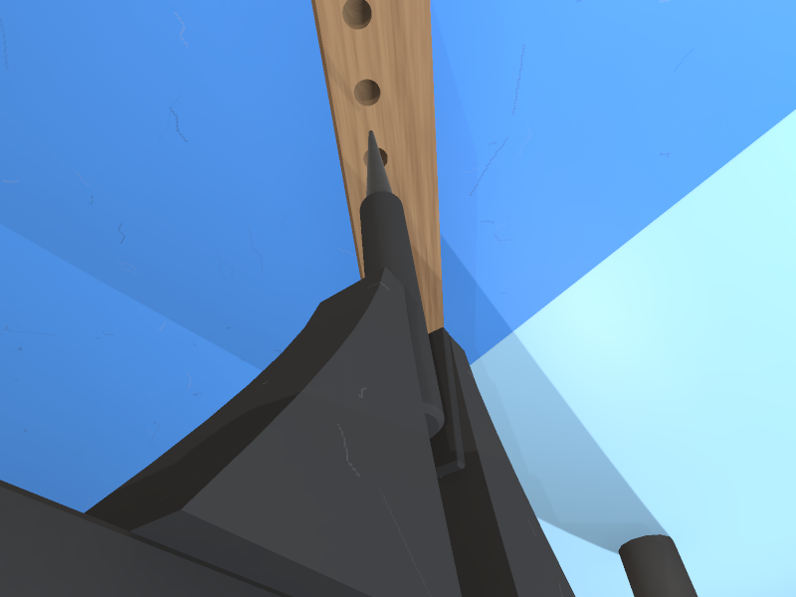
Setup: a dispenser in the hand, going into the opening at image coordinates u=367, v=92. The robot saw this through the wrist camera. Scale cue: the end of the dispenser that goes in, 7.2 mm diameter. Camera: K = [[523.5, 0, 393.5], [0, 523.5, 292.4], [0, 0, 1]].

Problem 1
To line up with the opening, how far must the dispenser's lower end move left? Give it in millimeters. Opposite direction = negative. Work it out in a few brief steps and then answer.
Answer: Tip at (370, 132), opening at (367, 92)
Gap along the axis ≈ 4.3 mm
Pushed straight in, it lands at (370, 126)
Its miss has a component of 2.8 px right
Scale that way ≈ 3.41 px/mm
Offset = 2.8 / 3.41 = 0.8 mm
So: 0.8
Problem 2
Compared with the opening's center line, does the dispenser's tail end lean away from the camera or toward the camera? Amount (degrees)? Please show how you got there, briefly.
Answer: If it were straight, the dispenser would be seen about 24° from end-on
It's seen about 24° from end-on
Its tail end leans 24 - 24 = 0°
So: 0 deg
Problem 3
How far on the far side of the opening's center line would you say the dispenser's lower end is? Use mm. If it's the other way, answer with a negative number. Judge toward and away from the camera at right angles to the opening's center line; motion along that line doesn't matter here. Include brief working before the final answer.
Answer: Tip at (370, 132), opening at (367, 92)
Gap along the axis ≈ 4.3 mm
Pushed straight in, it lands at (370, 126)
Its miss has a component of 33.7 px away from the camera
Scale that way ≈ 3.34 px/mm
Offset = 33.7 / 3.34 = 10.1 mm
So: 10.1
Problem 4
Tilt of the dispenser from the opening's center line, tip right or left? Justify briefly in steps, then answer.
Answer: Tip at (370, 132)
50 mm back along its center line: (383, 226)
If it were straight, that would be at (373, 229)
The difference has a component of 10.0 px right
At about 4.51 px/mm, that's 10.0 / 4.51 = 2.2 mm
Its tail end leans asin(2.2 / 50) = 3° that way, so its tip points left
So: left
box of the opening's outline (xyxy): [353, 79, 380, 105]
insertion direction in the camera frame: [-0.05, -0.66, 0.75]
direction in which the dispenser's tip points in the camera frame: [-0.09, -0.65, 0.76]
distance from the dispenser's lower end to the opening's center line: 10.1 mm
